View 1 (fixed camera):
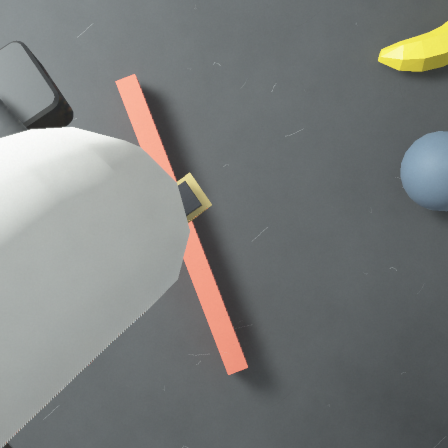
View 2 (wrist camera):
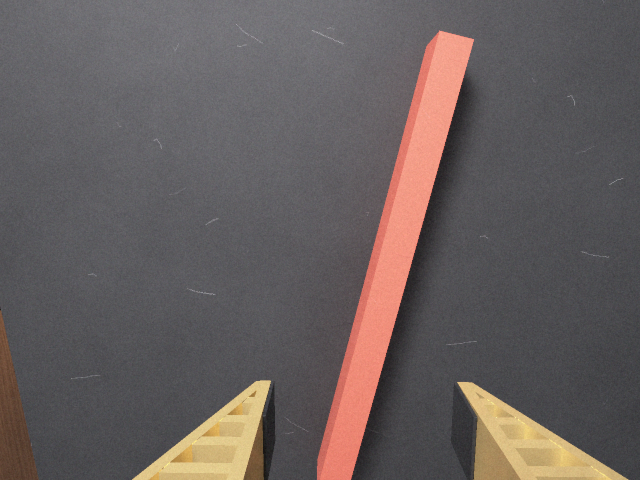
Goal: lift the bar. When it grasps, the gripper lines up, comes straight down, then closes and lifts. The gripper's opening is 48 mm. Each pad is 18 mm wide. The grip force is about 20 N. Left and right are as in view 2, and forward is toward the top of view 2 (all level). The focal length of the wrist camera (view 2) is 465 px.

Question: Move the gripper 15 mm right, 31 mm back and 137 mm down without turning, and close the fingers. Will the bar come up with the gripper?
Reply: Yes.
